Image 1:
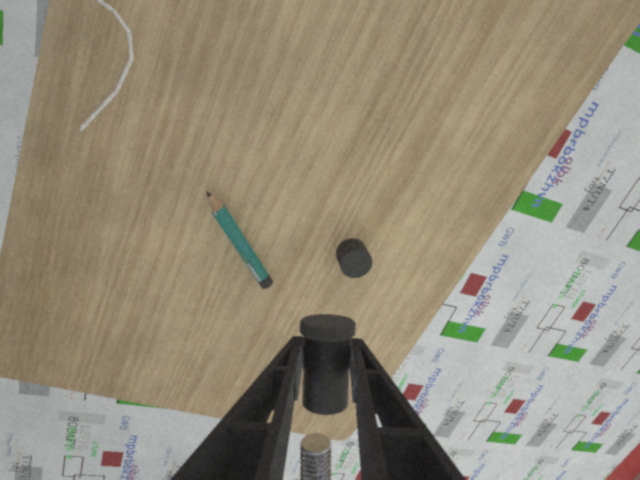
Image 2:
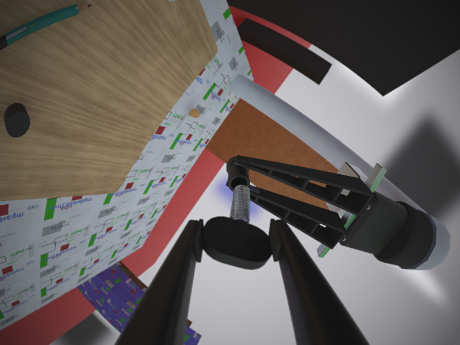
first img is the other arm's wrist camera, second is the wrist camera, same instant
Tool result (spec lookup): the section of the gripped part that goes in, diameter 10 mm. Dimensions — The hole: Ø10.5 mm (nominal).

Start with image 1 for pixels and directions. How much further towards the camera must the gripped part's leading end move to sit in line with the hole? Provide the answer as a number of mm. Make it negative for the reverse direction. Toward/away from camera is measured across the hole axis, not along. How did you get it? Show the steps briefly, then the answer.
Image 1: tip at (315, 442), hole at (324, 404)
Image 2: tip at (241, 191), hole at (239, 184)
Let g be the gap along the axis, d the offset away from image 1's camera, and s the offset to the right in image 1
s ≈ -2.4 mm
In image 1 it looks 10.8 mm out along the axis: 0.9 g - 0.43 d = 10.8
In image 2 it looks 1.2 mm across the axis (right is positive): -0.91 d - 0.42 s = 1.2
Solving: g = 11.9 mm, d = -0.2 mm
So: -0.2

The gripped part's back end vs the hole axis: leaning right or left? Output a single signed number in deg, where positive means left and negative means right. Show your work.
Tip at (315, 442)
10 mm back along its center line: (315, 472)
If it were straight, that would be at (314, 474)
The difference has a component of 0.8 px right
At about 3.21 px/mm, that's 0.8 / 3.21 = 0.2 mm
Its back end leans asin(0.2 / 10) = 1° that way, so its tip points left
So: -1
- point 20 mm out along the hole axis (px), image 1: (322, 468)
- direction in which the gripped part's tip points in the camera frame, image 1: [0.01, -0.99, -0.11]
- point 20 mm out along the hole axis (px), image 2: (240, 202)
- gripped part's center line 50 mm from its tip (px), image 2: (235, 259)
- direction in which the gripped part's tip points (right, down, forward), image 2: [0.09, -0.46, 0.88]
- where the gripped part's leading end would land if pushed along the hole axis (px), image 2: (240, 181)
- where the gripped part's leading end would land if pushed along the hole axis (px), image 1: (317, 404)

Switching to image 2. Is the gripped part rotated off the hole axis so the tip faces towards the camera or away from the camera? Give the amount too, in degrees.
away, 1 deg
